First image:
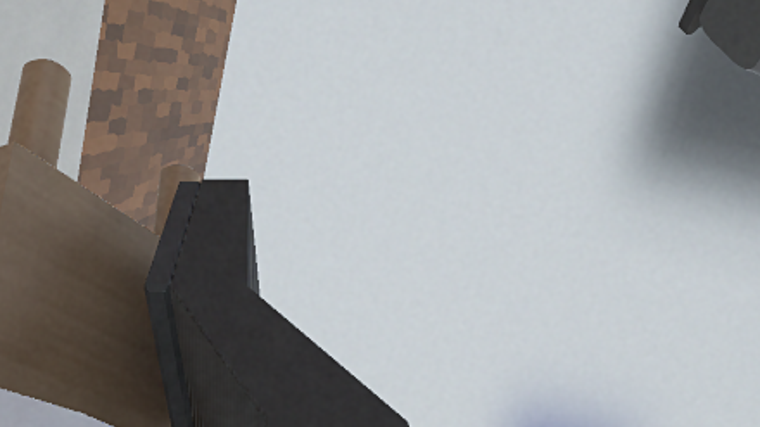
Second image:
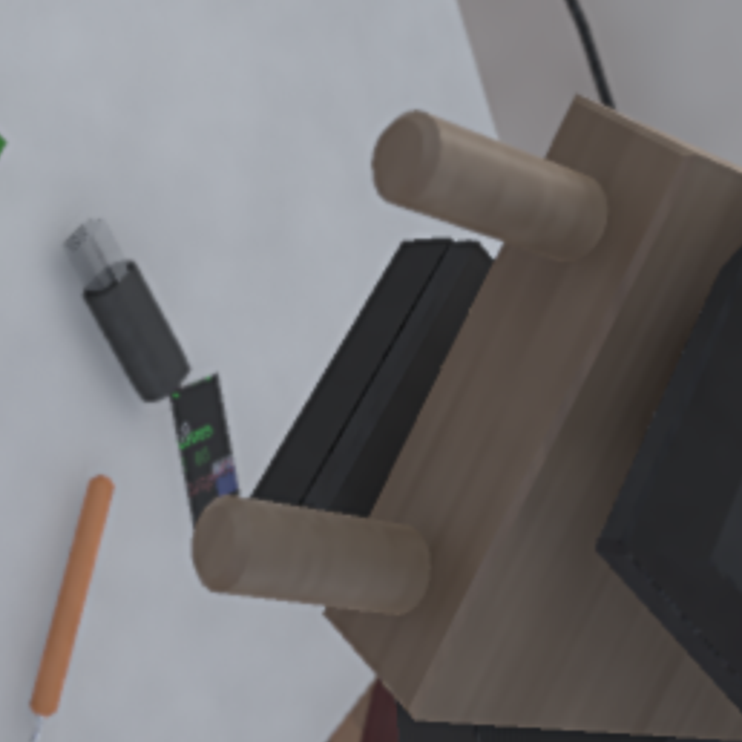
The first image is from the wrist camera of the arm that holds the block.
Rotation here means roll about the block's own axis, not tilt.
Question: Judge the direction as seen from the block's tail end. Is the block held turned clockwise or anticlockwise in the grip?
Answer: Anticlockwise

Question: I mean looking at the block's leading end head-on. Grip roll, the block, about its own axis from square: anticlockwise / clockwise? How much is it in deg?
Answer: 27° clockwise

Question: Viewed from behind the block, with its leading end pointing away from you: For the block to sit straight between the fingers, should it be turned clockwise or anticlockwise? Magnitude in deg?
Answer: 27° clockwise

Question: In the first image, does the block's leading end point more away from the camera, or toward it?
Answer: Away

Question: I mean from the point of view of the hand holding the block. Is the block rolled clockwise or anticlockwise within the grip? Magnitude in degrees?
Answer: 27° anticlockwise
